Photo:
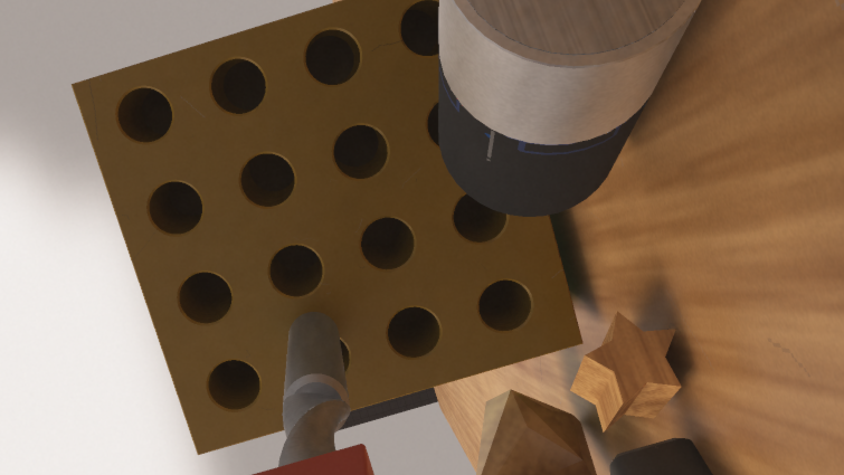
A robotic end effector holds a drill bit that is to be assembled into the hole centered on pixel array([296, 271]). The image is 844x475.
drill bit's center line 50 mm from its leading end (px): (315, 396)
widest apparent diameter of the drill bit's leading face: 40 px
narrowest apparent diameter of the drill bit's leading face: 39 px
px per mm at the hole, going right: 4.0
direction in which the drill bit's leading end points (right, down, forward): [-0.01, -0.12, 0.99]

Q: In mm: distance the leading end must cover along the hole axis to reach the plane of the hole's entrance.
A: Hard to tell from nearly end-on: roughly 0 to 24 mm. A side view would help.
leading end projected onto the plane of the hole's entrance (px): (313, 332)
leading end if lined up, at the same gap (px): (295, 273)

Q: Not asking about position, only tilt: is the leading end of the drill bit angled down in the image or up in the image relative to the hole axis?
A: down

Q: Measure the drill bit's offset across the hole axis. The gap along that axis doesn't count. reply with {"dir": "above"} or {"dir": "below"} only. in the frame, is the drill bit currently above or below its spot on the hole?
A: {"dir": "below"}

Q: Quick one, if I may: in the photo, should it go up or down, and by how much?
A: Up, 16 mm

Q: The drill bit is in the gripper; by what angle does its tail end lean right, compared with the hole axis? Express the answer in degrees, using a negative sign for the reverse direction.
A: 0
